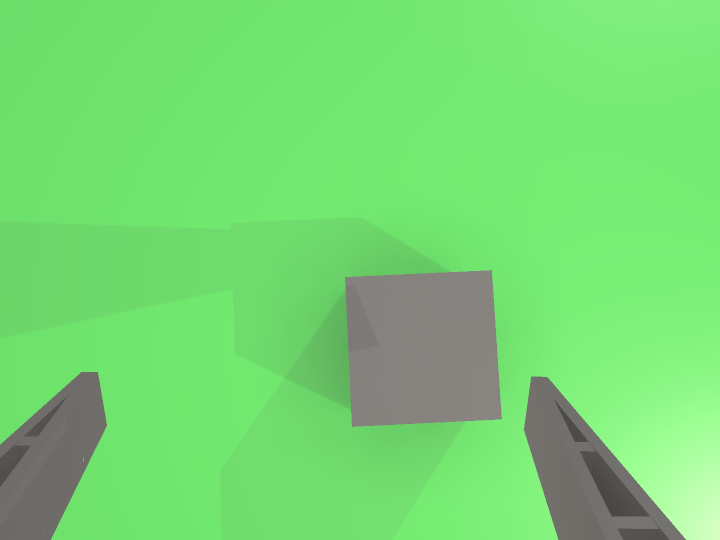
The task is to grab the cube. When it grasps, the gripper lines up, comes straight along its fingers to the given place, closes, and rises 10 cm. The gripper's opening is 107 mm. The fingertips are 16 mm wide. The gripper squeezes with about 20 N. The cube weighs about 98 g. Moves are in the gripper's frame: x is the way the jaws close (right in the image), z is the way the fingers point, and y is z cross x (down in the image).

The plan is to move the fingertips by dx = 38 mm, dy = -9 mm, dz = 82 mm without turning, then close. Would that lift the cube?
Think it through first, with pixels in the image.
Open fingertips: (286, 245) and (586, 248)
Their height above the table: 27 mm
Way in: clear.
The fingers overlap it by 29 mm from their tips.
Width at the pads: 47 mm
Once gripped, the pads press on it head-on.
Weight: about 98 g
Center of mass: (416, 346)
The pads can hold that.
Answer: Yes

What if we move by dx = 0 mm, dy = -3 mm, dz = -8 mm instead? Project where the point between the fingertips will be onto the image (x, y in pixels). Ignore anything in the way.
(313, 410)

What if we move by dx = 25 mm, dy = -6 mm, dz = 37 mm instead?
(406, 311)
